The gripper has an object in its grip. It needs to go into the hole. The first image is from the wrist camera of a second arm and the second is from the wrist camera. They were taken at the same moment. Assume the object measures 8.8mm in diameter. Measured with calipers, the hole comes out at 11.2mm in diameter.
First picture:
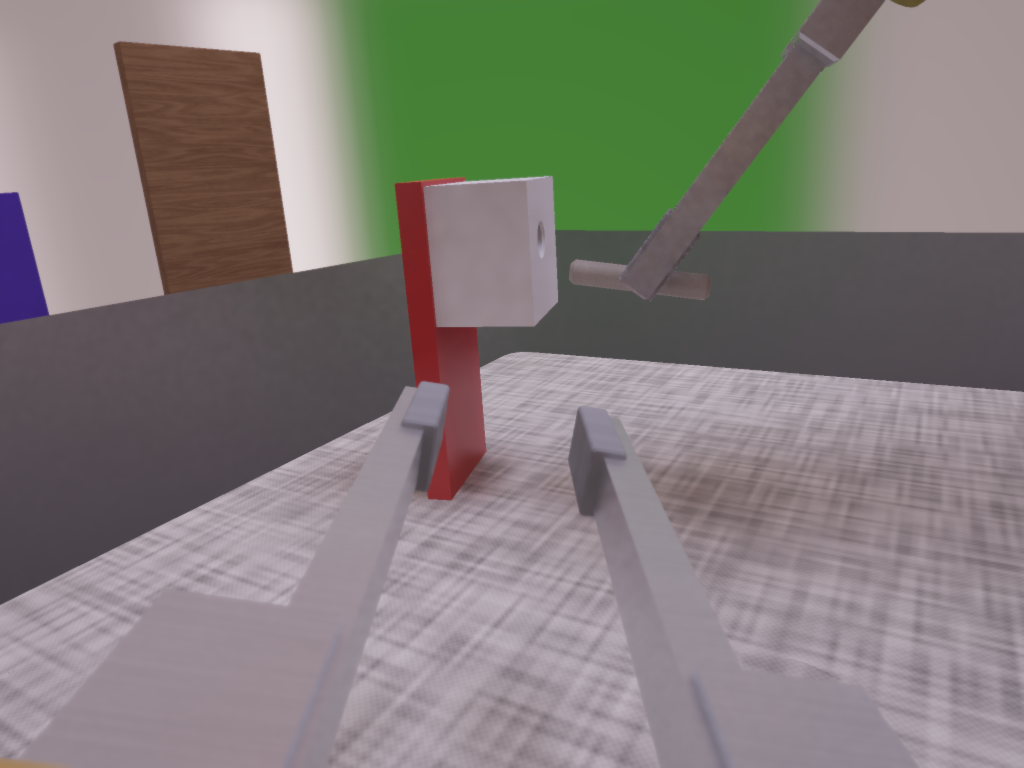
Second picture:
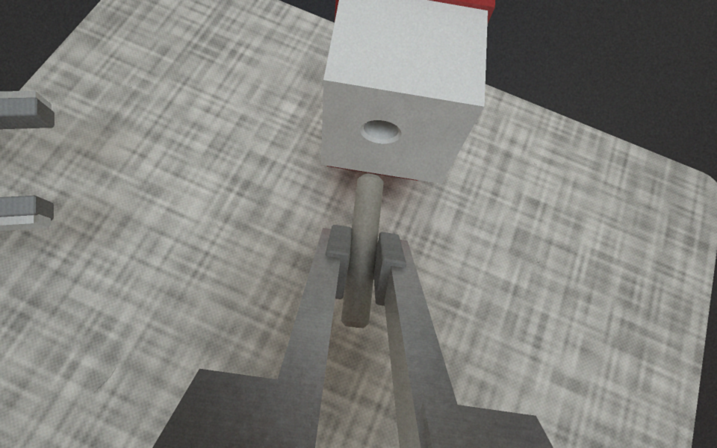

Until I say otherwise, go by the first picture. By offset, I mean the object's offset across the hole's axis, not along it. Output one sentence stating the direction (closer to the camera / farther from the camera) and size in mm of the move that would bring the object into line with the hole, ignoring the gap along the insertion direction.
Move it 1 mm closer to the camera.

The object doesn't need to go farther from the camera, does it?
No, it doesn't.

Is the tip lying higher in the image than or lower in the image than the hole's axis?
Lower

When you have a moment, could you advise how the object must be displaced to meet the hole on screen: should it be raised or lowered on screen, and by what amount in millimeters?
Raised, 12 mm

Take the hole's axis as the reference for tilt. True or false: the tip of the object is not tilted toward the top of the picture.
False

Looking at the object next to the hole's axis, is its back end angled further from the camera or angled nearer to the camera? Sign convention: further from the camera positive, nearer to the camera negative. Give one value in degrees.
+3

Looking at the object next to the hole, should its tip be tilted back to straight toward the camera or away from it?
Its tip should be tilted back away from the camera.
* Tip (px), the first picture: [570, 271]
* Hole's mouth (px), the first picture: [541, 239]
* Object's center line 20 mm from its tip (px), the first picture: [626, 278]
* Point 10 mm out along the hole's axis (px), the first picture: [568, 238]
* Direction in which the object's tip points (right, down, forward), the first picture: [-0.97, -0.15, 0.18]
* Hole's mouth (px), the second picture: [380, 132]
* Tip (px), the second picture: [370, 176]
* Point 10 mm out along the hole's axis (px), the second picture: [377, 159]
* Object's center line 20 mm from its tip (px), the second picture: [364, 235]
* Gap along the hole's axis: 10 mm
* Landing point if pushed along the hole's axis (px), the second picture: [374, 150]
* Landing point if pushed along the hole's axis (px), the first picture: [542, 272]
